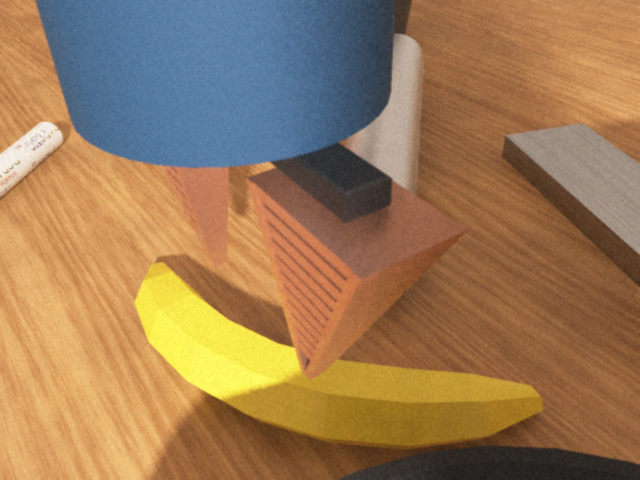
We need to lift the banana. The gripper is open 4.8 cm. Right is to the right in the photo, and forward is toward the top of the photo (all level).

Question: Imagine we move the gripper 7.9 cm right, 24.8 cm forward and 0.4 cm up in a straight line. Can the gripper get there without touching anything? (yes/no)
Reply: yes
